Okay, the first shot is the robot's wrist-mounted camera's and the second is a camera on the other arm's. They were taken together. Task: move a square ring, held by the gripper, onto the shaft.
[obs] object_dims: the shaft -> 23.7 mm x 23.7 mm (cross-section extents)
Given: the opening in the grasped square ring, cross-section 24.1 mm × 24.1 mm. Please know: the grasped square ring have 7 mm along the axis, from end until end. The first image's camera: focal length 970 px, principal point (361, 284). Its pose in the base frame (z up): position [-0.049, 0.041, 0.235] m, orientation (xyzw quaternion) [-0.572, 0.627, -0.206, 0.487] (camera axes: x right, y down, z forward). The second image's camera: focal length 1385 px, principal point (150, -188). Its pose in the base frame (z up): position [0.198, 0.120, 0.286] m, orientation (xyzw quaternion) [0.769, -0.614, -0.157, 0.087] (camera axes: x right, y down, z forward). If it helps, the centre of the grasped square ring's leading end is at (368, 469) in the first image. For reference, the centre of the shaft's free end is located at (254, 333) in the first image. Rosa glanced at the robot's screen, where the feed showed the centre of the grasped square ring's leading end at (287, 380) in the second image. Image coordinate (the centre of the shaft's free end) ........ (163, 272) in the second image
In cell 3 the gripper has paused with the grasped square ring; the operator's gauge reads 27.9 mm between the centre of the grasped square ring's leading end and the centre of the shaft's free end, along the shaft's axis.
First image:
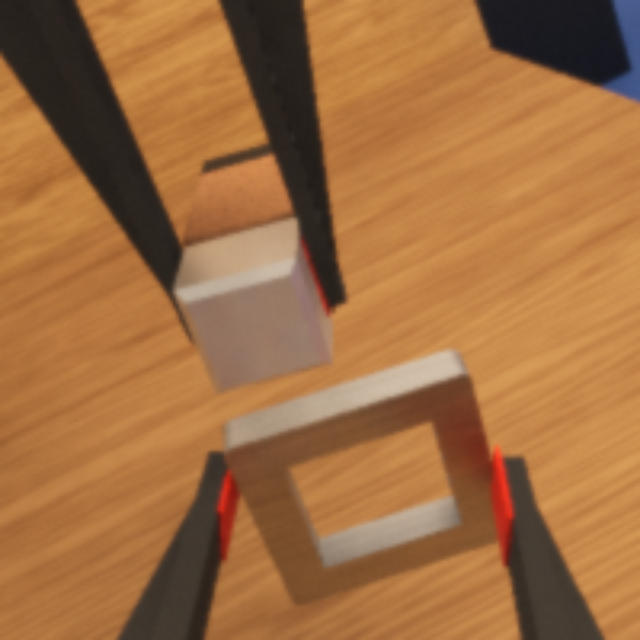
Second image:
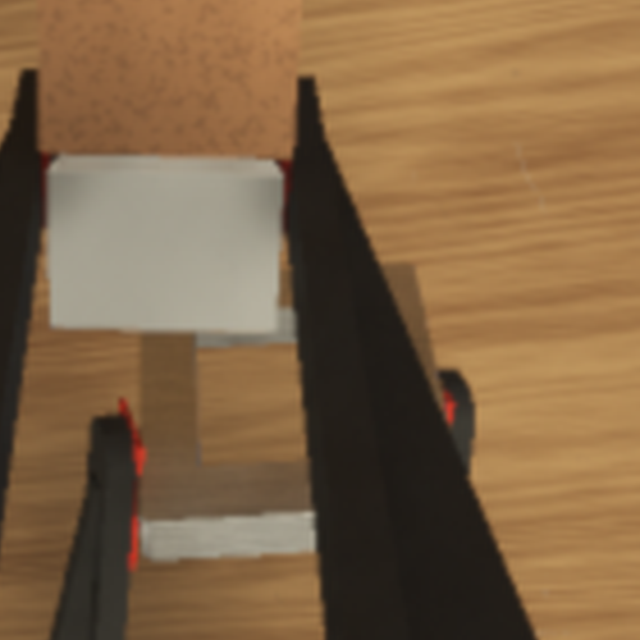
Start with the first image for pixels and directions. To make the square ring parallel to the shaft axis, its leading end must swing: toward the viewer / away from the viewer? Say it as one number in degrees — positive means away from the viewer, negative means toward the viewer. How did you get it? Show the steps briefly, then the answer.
Leading end at (368, 469)
10 mm back along its center line: (380, 513)
If it were straight, that would be at (371, 509)
The difference has a component of 4.9 px away from the viewer
At about 5.01 px/mm, that's 4.9 / 5.01 = 1.0 mm
Its tail end leans asin(1.0 / 10) = 6° that way, so its leading end points toward the viewer
Final answer: +6
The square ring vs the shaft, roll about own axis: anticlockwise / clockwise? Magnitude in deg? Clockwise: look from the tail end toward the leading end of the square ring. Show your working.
Across its leading end, its midline runs from (256, 505) to (480, 433)
Matched to the shaft, that would run from (257, 506) to (480, 432)
So it's rolled about 0°
Final answer: 0°
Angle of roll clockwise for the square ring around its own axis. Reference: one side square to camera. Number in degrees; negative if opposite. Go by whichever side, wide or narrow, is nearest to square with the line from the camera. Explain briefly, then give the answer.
Across its leading end, its midline runs from (256, 505) to (480, 433)
Square to the camera, that would run from (254, 501) to (481, 438)
So it's rolled about 3° anticlockwise
Final answer: -3
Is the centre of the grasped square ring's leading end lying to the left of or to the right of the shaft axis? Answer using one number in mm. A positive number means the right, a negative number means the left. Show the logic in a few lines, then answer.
Leading end at (368, 469), shaft at (254, 333)
Gap along the axis ≈ 27.9 mm
Pushed straight on, it lands at (361, 378)
Its miss has a component of 107.6 px to the right
Scale that way ≈ 5.31 px/mm
Offset = 107.6 / 5.31 = 20.3 mm
Final answer: +20.3
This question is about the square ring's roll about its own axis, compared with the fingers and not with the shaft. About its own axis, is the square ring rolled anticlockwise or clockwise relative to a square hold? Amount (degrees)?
Anticlockwise, 15°
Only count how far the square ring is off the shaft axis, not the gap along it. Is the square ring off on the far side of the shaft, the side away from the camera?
Yes
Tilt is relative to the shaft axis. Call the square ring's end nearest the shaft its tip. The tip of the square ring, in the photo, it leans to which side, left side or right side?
left
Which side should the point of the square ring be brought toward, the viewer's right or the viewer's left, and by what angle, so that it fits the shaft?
The viewer's right, 8°
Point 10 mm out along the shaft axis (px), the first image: (251, 362)
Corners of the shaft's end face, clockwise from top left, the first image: (185, 302), (289, 274), (320, 363), (221, 389)
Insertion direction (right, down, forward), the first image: [-0.04, -0.45, 0.89]
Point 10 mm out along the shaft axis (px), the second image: (162, 344)
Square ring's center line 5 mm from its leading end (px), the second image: (289, 406)
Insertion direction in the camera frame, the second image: [0.01, -0.95, -0.33]
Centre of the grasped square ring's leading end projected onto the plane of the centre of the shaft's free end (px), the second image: (298, 196)
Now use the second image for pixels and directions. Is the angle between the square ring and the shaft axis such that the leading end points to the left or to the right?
Left
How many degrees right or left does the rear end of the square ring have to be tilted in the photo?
6° left.
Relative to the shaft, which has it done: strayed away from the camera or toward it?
away
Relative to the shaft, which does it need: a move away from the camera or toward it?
toward
